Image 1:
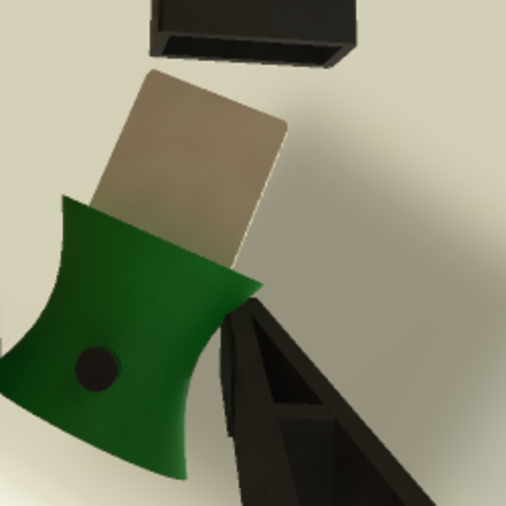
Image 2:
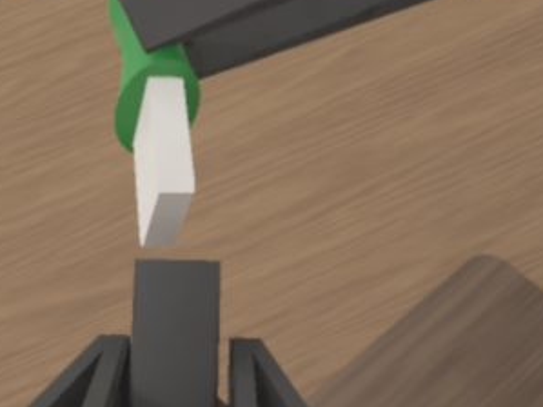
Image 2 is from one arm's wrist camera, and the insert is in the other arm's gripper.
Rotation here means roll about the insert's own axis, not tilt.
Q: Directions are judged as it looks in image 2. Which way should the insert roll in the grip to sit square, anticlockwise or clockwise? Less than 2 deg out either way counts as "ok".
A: anticlockwise
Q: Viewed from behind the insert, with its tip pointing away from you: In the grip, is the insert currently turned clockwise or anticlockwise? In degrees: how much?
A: anticlockwise, 8 deg
